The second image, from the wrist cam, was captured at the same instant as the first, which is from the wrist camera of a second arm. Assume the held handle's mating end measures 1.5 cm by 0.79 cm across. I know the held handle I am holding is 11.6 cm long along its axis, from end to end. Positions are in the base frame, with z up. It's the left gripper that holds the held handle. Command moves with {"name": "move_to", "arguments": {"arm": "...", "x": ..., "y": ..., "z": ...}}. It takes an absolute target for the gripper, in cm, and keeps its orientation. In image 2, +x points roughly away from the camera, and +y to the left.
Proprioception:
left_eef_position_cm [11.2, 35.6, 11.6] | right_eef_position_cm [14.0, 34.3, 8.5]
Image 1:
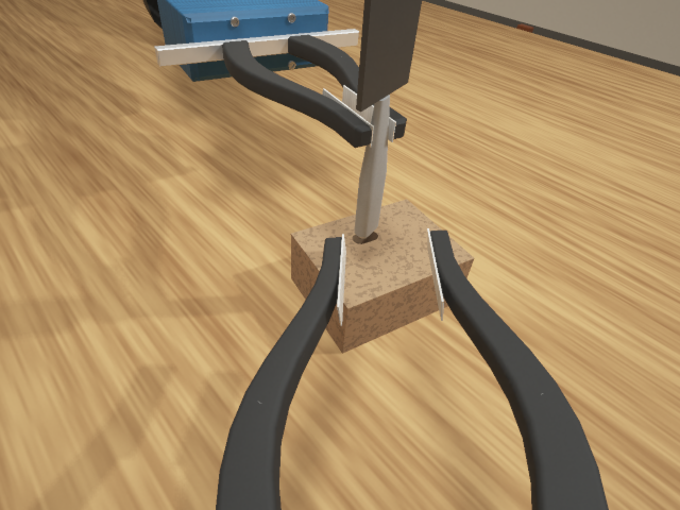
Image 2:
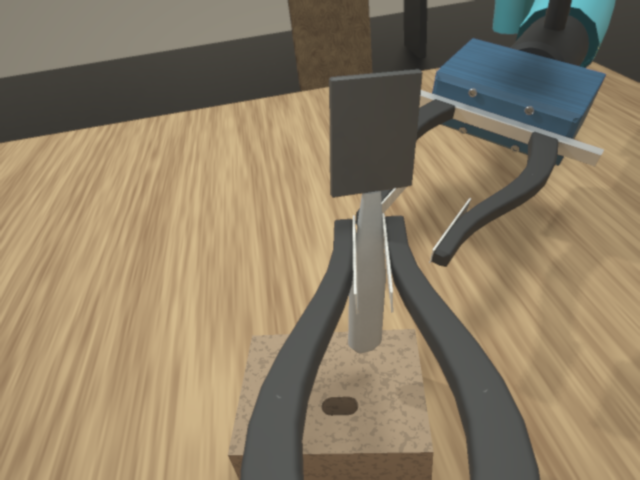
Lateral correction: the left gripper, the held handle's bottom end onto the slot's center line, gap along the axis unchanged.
{"name": "move_to", "arguments": {"arm": "left", "x": 9.6, "y": 36.8, "z": 11.6}}

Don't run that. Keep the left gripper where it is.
{"name": "move_to", "arguments": {"arm": "left", "x": 11.2, "y": 35.6, "z": 11.6}}
